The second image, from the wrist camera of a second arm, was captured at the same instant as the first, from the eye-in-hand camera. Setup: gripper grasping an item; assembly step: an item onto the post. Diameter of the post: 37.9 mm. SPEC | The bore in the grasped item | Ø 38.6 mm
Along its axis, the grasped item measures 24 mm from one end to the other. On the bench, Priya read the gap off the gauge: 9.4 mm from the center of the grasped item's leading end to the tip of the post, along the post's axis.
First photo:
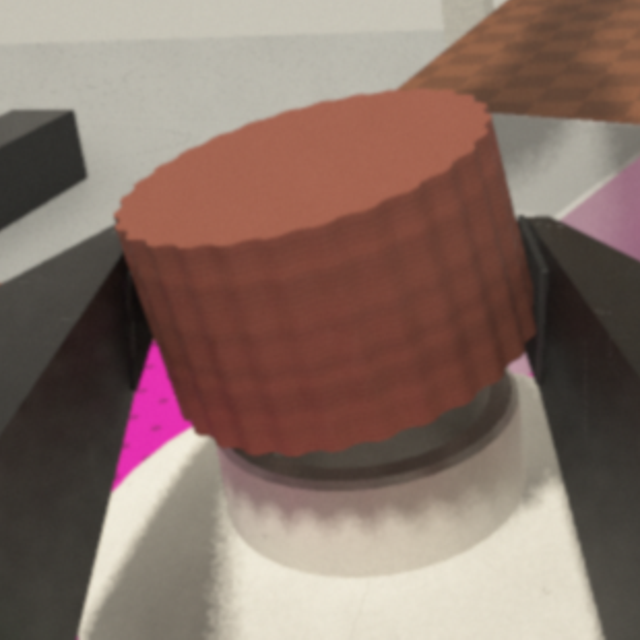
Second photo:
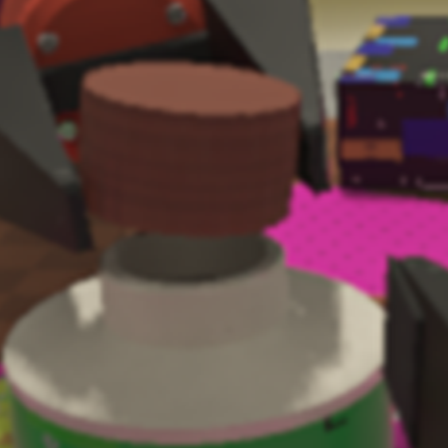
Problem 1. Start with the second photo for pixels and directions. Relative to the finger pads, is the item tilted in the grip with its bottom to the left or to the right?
Left
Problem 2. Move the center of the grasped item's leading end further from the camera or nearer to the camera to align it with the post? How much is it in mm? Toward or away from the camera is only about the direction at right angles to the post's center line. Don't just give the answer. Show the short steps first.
The second photo: bottom at [183, 202], post at [191, 253]
The first photo: bottom at [355, 345], post at [364, 396]
Let g be the gap along the axis, d the offset away from the second photo's camera, and s the offset to the right in the second photo
s ≈ -0.9 mm
In the second photo it looks 10.4 mm out along the axis: 0.93 g + 0.37 d = 10.4
In the first photo it looks 5.9 mm out along the axis: 0.87 g - 0.48 d + 0.11 s = 5.9
Solving: g = 9.4 mm, d = 4.5 mm
=> Nearer, 4.5 mm
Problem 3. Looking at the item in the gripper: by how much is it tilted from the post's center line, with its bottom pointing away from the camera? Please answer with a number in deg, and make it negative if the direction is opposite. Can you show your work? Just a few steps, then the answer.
If it were straight, the item would be seen about 71° from end-on
It's seen about 73° from end-on
Its top leans 73 - 71 = 2° further from the camera, so its bottom points nearer to the camera
=> -2
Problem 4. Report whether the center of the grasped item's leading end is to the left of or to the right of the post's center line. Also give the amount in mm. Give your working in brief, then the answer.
Bottom at [183, 202], post at [191, 253]
Gap along the axis ≈ 9.4 mm
Pushed straight on, it lands at [186, 245]
Its miss has a component of 4.2 px to the left
Scale that way ≈ 4.93 px/mm
Offset = 4.2 / 4.93 = 0.9 mm
=> Left, 0.9 mm
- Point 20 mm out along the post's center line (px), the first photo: [343, 247]
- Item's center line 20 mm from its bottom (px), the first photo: [310, 191]
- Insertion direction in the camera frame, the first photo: [0.13, 0.95, 0.30]
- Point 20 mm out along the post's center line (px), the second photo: [185, 159]
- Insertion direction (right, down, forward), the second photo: [0.07, 0.95, 0.31]
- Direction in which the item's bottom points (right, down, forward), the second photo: [-0.06, 0.96, 0.28]
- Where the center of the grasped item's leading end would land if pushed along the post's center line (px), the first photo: [365, 415]
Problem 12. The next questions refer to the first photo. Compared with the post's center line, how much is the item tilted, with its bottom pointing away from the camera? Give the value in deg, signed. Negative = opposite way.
0
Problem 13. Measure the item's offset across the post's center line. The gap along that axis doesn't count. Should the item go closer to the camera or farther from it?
Farther
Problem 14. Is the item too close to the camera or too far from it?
Too close
